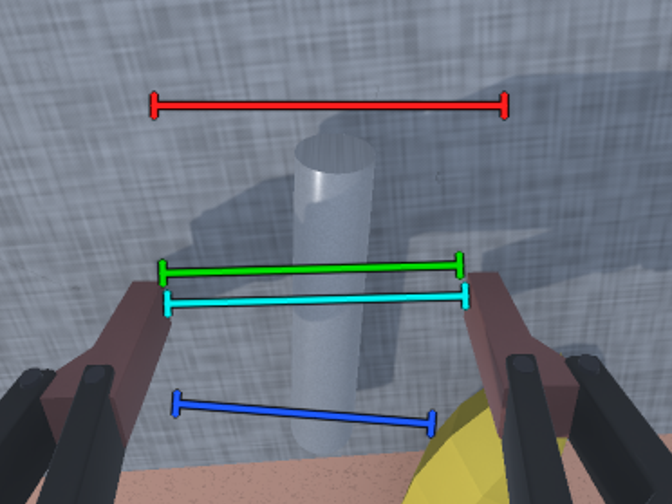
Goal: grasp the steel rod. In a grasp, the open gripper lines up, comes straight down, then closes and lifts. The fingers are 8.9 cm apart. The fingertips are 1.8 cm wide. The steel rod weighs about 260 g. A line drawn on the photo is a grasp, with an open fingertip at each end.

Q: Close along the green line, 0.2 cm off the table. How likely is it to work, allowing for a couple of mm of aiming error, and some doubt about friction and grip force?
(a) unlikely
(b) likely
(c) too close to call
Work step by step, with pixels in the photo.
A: Open fingertips: [162, 273] and [459, 265]
Way in: clear.
The fingers overlap it by 1.8 cm from their tips.
Width at the pads: 1.9 cm
Once gripped, the pads press on it head-on.
Weight: about 260 g
Center of mass: [327, 304], 0.6 cm horizontally from the middle of where it's gripped
The pads can hold that.
Answer: b
